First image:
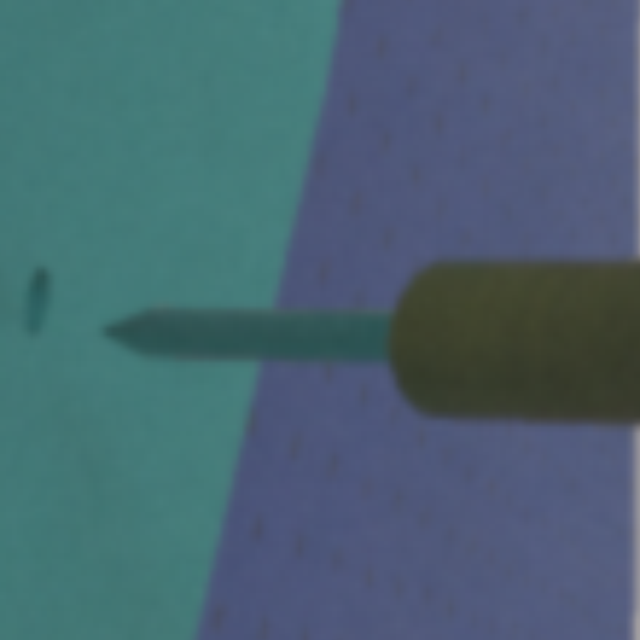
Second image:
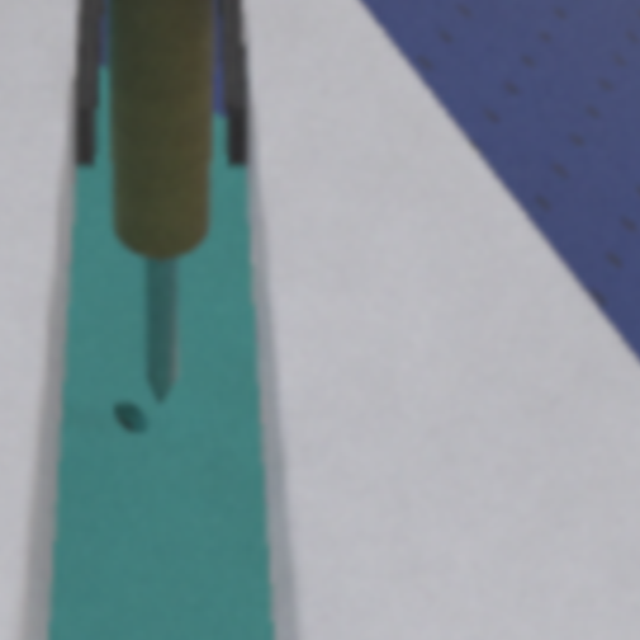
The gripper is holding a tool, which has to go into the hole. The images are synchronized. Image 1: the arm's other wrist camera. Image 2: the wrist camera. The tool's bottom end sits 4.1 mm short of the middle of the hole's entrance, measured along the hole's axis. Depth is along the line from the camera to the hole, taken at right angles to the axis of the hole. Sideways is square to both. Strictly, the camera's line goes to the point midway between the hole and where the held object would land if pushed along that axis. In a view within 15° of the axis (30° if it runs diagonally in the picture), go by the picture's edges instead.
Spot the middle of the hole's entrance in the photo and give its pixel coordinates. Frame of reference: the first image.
(37, 301)
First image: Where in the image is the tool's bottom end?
(103, 331)
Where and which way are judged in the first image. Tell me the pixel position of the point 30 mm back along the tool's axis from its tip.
(474, 338)
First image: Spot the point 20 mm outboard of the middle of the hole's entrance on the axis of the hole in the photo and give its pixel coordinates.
(377, 323)
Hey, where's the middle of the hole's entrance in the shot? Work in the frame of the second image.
(131, 417)
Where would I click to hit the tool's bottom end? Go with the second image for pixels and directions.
(161, 402)
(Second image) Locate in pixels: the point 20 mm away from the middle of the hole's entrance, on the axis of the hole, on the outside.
(244, 279)
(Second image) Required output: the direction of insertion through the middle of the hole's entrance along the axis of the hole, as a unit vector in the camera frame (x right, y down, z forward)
[-0.52, 0.73, 0.44]
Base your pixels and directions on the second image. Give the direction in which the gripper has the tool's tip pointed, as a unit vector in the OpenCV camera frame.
[0.00, 0.71, 0.71]
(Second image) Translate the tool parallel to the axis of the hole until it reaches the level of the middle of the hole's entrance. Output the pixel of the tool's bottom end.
(138, 429)
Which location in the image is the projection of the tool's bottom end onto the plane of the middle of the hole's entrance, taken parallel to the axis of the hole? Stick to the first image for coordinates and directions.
(34, 327)
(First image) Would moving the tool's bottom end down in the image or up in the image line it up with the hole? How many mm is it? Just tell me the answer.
up, 1 mm
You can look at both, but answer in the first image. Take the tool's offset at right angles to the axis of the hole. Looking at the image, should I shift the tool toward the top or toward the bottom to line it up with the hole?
Shift it toward the top of the image.
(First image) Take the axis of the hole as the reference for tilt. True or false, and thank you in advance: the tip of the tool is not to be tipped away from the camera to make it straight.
True
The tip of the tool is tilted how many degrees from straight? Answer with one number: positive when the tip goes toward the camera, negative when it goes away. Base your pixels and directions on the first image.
-34°
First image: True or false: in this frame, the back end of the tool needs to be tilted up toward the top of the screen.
False
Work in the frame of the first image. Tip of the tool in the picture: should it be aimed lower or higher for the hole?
higher
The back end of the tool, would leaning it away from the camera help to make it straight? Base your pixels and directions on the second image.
Yes
